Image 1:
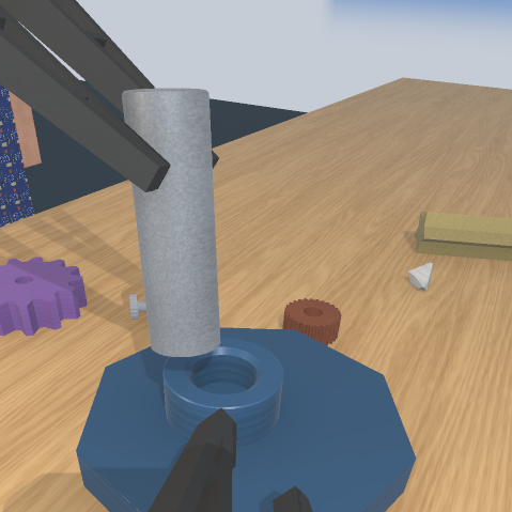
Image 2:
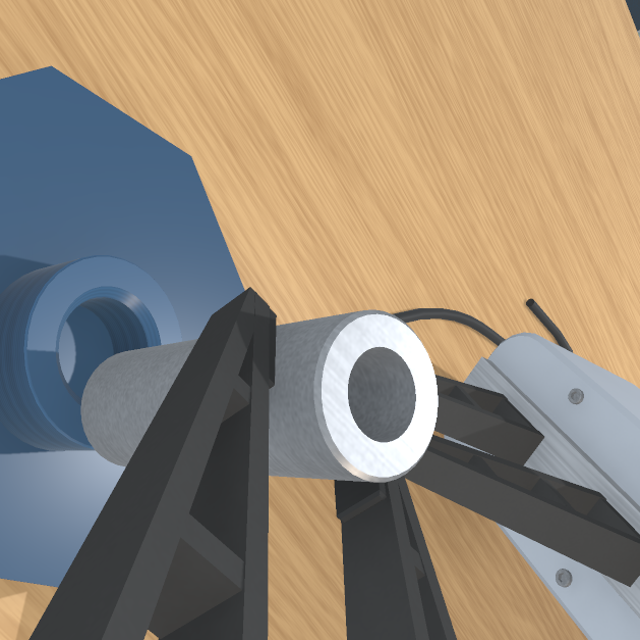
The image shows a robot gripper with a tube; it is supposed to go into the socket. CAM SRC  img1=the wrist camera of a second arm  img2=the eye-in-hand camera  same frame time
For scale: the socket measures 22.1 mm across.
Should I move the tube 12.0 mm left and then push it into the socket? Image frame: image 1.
Not yet. That move goes the wrong way. Swing the tube's tail end 3° right and 11° closer to the camera, pivoting on its tip. Shift the tube 12.0 mm right. Then push it straight in.
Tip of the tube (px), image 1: [185, 342]
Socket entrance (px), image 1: [223, 369]
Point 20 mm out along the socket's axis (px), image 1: [225, 315]
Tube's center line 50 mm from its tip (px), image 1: [171, 167]
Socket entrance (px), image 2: [111, 350]
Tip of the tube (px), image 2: [134, 408]
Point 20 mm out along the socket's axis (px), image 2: [177, 341]
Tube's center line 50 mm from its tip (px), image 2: [298, 398]
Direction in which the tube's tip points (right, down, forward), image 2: [-0.61, 0.17, 0.77]
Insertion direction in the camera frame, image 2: [-0.75, 0.16, 0.64]
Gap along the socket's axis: 10.3 mm
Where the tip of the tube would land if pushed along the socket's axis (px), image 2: [101, 410]
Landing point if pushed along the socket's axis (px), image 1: [186, 369]

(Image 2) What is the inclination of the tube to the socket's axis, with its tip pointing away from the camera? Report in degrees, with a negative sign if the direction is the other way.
11

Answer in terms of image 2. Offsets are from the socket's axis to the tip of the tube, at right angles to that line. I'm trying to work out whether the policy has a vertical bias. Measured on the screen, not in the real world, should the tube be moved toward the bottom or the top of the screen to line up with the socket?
Top

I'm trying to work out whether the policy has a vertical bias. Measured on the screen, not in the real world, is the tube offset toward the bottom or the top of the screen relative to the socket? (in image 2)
Bottom
